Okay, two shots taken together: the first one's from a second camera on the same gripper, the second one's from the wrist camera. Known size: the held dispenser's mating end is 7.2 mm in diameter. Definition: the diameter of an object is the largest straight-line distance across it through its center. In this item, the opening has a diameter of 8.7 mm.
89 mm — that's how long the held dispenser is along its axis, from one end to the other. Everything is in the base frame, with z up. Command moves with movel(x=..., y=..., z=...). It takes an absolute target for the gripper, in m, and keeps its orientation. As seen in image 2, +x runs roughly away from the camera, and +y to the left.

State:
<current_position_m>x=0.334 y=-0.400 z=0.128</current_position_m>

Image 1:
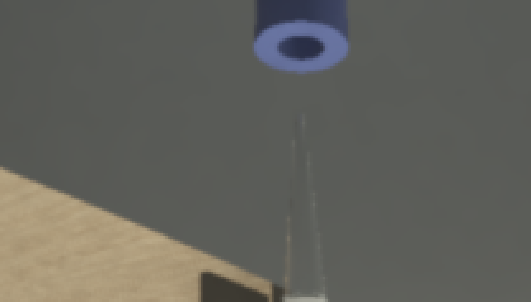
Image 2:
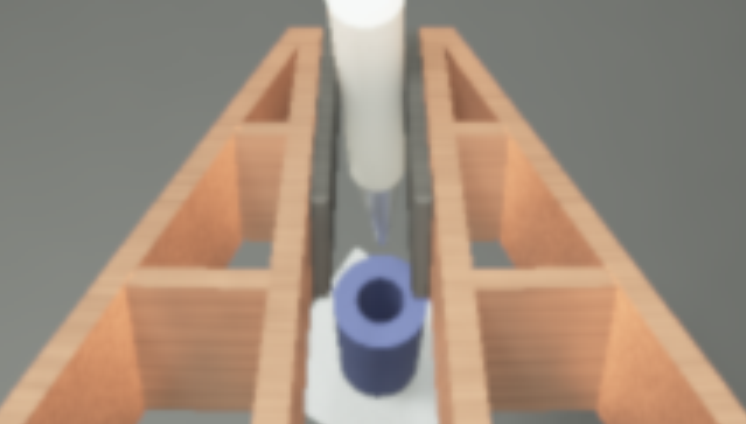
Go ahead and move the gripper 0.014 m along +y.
movel(x=0.334, y=-0.386, z=0.128)
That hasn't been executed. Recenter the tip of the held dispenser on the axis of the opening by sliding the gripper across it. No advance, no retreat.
movel(x=0.326, y=-0.400, z=0.128)
